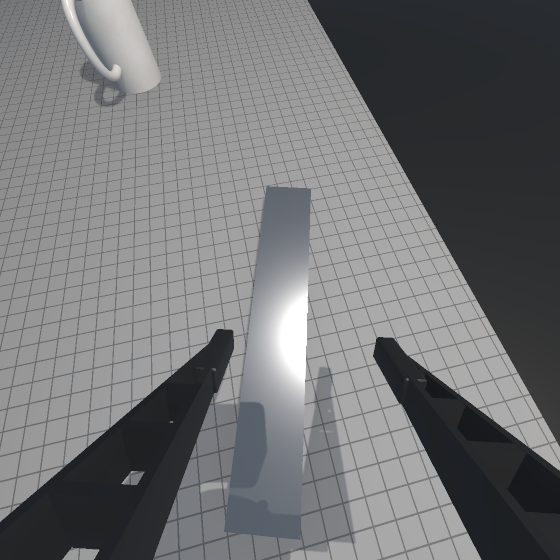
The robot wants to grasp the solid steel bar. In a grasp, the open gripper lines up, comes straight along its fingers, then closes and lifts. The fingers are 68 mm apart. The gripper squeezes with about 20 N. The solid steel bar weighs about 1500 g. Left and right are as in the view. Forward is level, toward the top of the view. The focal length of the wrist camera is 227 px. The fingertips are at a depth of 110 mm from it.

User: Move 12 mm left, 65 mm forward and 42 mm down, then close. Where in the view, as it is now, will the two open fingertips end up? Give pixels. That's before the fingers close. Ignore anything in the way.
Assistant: (235, 259) and (324, 263)

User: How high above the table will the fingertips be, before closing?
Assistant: 35 mm

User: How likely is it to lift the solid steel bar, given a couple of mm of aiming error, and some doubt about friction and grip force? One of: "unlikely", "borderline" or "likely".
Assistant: unlikely

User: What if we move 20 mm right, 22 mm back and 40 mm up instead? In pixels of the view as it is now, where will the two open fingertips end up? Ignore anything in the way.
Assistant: (271, 400) and (510, 414)

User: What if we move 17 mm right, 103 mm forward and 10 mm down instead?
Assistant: (271, 189) and (370, 193)

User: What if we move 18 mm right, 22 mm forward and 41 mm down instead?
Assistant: (273, 314) and (373, 319)
